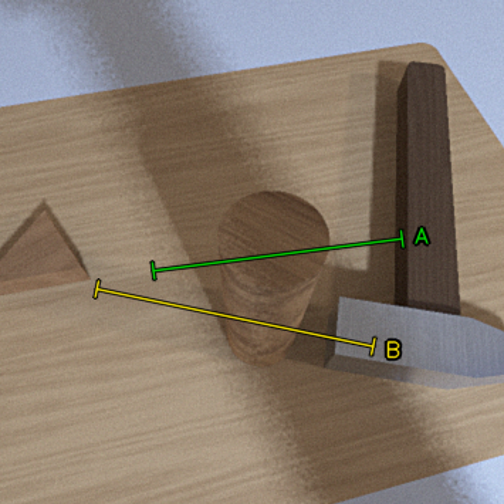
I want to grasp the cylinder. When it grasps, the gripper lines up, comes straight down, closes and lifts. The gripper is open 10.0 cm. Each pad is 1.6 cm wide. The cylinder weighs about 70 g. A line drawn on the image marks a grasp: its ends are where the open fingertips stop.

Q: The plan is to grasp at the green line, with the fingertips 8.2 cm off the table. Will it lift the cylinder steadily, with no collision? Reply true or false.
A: true
